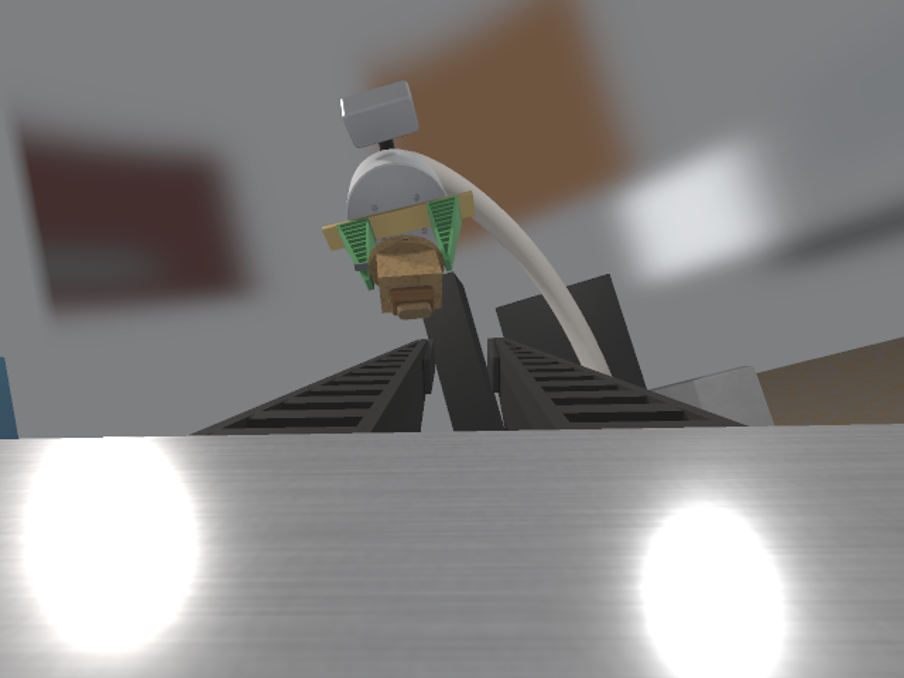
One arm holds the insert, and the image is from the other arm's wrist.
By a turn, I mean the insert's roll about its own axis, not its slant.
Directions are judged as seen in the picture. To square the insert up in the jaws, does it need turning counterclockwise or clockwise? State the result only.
counterclockwise
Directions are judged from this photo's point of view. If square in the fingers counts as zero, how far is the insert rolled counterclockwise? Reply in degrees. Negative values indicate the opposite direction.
-12
